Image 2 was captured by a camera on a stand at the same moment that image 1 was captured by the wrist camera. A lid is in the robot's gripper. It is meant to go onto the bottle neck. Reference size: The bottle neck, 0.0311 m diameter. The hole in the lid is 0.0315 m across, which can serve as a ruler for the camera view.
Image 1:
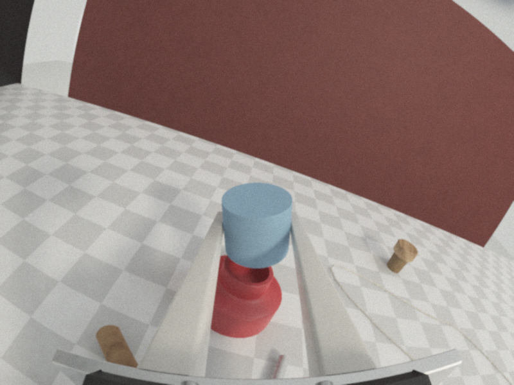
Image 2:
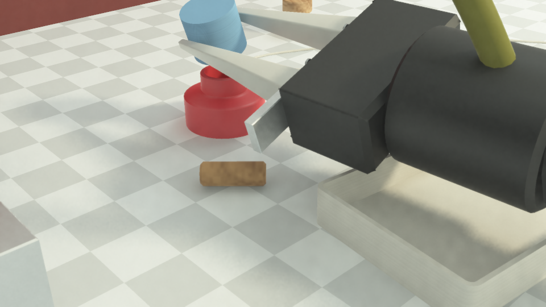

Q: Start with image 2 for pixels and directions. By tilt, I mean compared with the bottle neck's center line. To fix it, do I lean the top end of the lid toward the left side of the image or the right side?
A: Right side

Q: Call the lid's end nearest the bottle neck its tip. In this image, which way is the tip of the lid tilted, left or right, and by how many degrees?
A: Right, 13 degrees

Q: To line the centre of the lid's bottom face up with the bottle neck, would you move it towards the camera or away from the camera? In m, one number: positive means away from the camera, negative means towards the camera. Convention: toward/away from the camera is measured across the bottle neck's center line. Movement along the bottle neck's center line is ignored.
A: -0.0004

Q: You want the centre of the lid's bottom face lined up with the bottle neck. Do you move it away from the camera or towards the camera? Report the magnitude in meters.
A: Towards, 0.0004 m

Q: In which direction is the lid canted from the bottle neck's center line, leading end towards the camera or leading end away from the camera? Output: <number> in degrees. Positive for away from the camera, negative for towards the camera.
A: 14

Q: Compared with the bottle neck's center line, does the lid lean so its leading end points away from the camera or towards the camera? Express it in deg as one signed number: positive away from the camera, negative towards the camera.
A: 14

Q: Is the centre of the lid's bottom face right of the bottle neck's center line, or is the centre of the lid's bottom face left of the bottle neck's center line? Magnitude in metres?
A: Left, 0.0012 m

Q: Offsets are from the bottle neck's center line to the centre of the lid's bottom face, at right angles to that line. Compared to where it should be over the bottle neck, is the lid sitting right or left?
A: left
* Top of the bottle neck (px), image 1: (249, 267)
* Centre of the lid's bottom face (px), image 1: (256, 246)
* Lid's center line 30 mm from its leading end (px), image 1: (256, 200)
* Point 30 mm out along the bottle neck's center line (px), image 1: (267, 228)
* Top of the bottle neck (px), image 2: (223, 70)
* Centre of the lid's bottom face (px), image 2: (220, 48)
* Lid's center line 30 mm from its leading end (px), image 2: (207, 9)
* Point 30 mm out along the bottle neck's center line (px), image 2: (221, 27)
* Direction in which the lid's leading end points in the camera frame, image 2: [0.21, 0.71, 0.67]
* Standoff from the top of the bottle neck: 0.0153 m
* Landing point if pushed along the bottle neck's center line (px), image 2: (221, 70)
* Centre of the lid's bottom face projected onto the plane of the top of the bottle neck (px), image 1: (248, 265)

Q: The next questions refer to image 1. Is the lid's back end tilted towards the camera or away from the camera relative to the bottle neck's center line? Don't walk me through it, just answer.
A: Towards

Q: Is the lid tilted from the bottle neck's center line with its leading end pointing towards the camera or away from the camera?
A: Away

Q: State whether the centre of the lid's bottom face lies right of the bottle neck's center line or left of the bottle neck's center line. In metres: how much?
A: Left, 0.0009 m
